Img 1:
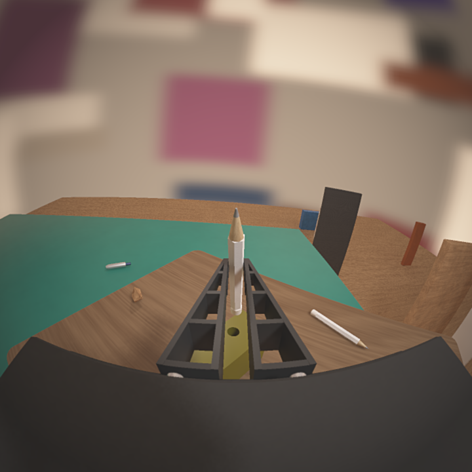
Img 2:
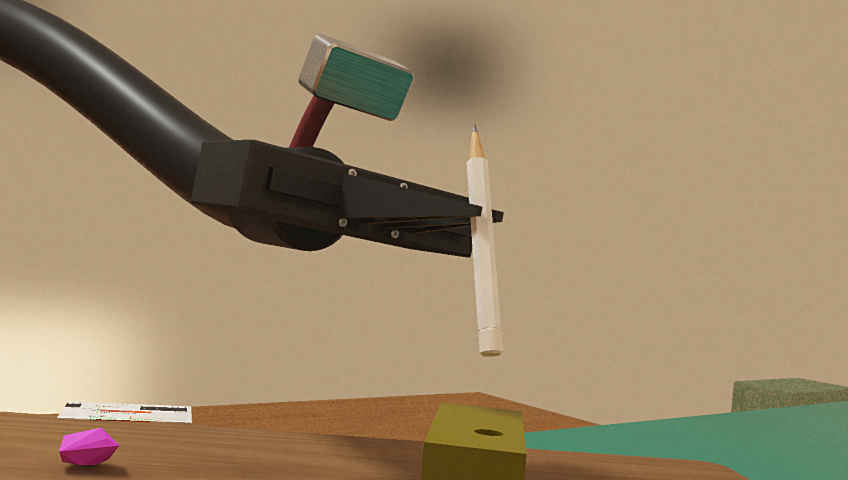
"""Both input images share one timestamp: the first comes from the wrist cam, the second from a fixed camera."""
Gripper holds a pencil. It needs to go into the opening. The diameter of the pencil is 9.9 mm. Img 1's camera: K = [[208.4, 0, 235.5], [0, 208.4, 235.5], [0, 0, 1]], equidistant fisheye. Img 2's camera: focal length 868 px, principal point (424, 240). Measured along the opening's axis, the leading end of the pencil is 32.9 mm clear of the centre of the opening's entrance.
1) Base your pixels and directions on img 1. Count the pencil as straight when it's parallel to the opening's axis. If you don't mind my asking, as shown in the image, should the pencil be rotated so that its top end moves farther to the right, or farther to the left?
Its top end should move 3° farther to the right.
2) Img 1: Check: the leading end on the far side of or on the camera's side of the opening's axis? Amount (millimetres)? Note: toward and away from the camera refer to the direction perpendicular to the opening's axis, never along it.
camera's side, 3.1 mm
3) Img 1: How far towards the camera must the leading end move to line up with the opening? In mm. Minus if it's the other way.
-3.1
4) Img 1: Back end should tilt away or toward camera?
away
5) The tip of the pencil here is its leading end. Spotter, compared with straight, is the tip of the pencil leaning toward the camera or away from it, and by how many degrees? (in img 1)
Away from the camera, 20°
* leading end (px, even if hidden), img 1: (236, 311)
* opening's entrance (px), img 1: (233, 331)
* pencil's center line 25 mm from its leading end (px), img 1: (236, 297)
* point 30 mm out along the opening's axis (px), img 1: (236, 310)
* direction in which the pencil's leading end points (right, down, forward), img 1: [0.00, 0.73, 0.68]
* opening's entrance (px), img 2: (488, 432)
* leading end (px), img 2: (491, 354)
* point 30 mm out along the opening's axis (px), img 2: (495, 362)
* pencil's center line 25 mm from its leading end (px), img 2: (487, 298)
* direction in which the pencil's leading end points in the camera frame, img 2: [0.05, 0.94, -0.33]
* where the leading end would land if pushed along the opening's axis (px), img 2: (484, 430)
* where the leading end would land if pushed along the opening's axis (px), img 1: (233, 333)
